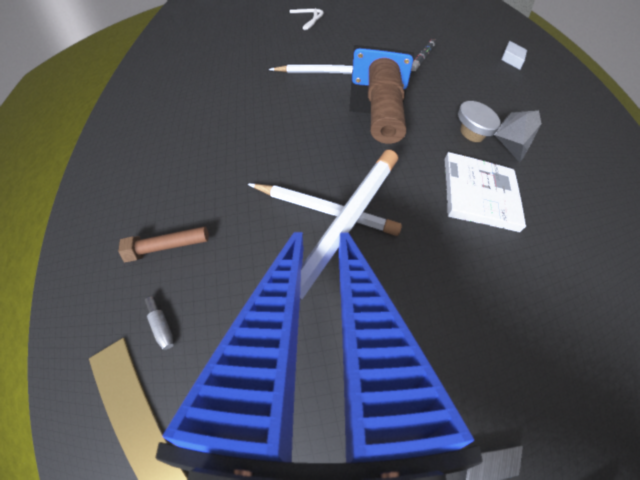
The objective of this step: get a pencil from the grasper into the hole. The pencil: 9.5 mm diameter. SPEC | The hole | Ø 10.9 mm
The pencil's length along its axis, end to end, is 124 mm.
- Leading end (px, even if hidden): (391, 155)
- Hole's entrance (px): (388, 131)
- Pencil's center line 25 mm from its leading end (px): (373, 181)
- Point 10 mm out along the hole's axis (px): (388, 141)
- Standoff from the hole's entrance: 28.8 mm
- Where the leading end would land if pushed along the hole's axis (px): (389, 124)
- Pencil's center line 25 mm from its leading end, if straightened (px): (392, 187)
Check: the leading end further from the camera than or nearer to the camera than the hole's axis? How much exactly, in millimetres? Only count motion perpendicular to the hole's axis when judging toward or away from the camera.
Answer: 6.0 mm nearer
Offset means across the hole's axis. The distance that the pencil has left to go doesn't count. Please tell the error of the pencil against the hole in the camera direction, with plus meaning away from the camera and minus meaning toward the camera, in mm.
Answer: -6.0 mm
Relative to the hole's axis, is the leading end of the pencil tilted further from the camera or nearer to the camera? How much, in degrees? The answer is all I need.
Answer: 6.9° further
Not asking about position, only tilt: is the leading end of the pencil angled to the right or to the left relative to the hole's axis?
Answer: Right
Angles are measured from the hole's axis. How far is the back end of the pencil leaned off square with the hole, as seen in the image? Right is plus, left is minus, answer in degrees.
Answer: -25.6°
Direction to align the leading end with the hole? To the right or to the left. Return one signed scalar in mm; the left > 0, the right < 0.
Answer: 1.2
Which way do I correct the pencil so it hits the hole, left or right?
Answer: left
